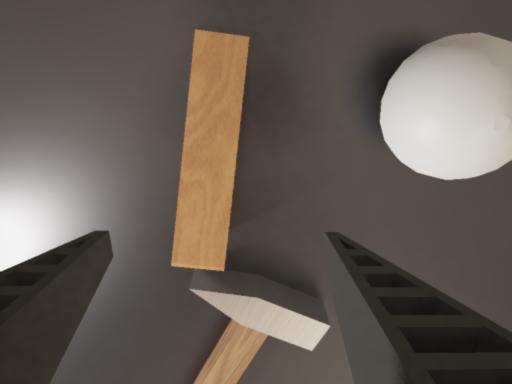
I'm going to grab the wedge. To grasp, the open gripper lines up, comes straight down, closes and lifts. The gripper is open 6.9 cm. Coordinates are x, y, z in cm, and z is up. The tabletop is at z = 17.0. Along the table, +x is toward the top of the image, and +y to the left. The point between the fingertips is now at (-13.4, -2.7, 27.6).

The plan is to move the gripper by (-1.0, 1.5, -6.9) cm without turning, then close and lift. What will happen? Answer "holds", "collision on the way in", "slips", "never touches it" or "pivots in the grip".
never touches it
